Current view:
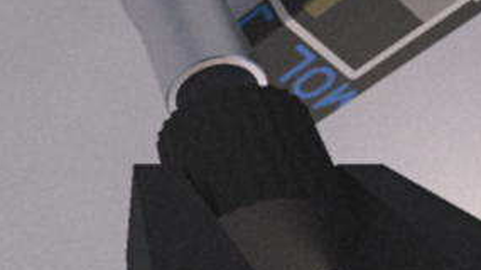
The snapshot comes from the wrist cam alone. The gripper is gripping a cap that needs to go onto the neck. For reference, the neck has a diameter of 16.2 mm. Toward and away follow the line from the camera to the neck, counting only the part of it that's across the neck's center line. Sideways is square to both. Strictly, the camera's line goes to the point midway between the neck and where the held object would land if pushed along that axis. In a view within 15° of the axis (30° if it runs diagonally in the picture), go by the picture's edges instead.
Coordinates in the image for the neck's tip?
(217, 95)

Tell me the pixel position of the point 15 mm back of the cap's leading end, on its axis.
(262, 219)

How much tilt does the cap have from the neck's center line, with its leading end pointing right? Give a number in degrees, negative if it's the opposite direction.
3

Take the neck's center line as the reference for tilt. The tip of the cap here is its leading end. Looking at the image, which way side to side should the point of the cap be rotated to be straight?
Left

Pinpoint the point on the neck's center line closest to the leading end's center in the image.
(239, 147)

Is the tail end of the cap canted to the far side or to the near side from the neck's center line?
far side

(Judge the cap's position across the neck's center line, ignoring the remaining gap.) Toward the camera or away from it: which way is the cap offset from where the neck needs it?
Toward

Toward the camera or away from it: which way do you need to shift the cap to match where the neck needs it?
Away

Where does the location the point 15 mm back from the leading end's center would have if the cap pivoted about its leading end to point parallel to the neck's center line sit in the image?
(265, 210)

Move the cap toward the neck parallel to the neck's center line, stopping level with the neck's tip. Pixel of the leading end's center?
(209, 83)

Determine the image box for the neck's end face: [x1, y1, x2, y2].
[166, 56, 268, 132]

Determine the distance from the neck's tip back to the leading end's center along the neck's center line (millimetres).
12.2 mm

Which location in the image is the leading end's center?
(231, 135)

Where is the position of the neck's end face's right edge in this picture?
(267, 77)

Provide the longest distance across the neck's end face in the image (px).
105 px

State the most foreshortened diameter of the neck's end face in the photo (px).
74 px
